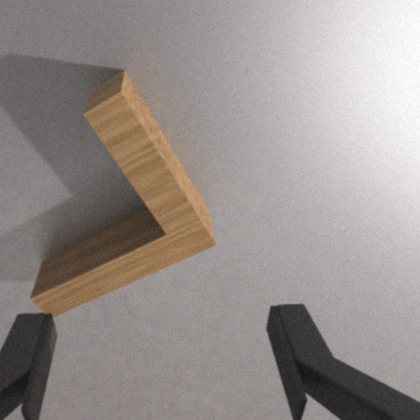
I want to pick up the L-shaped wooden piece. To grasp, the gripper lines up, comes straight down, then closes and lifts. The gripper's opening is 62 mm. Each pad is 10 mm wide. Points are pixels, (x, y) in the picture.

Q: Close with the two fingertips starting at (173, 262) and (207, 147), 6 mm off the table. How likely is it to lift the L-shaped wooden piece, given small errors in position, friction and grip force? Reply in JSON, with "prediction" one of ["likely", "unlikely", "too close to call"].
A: {"prediction": "unlikely"}
